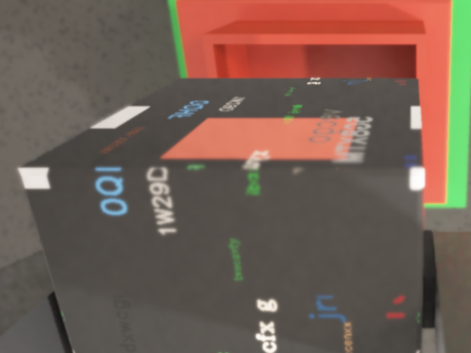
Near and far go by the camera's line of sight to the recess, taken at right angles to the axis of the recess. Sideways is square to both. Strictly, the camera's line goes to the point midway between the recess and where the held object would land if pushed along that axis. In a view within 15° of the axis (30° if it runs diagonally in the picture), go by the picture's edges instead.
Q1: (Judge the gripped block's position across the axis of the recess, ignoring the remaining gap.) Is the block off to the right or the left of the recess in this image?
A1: The right
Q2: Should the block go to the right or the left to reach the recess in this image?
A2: The left
